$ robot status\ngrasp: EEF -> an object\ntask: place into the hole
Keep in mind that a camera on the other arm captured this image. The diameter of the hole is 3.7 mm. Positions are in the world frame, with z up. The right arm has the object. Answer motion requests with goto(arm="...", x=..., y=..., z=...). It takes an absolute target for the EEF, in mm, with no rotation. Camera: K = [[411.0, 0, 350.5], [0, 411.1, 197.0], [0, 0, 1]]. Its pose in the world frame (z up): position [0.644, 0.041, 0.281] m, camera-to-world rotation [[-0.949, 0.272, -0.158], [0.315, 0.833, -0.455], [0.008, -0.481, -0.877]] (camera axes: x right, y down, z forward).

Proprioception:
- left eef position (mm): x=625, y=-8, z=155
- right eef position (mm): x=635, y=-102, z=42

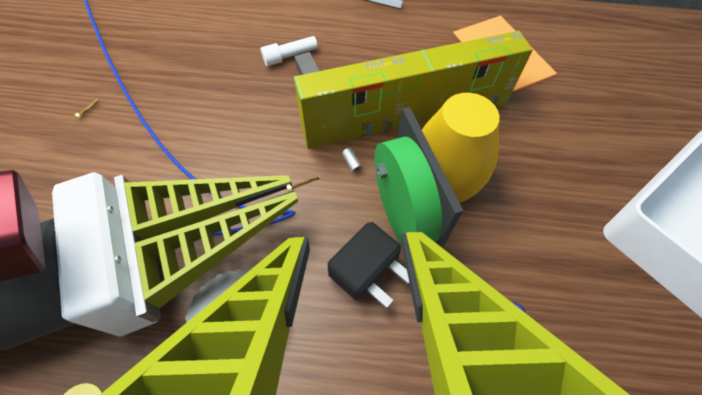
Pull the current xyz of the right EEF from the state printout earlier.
x=635, y=-102, z=42
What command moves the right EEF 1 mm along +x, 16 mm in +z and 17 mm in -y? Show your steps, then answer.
Now at x=635, y=-102, z=42
Move by x=1, y=-17, z=16
x: 635 + 1 = 636
y: -102 - 17 = -119
z: 42 + 16 = 58
Answer: goto(arm="right", x=636, y=-119, z=58)
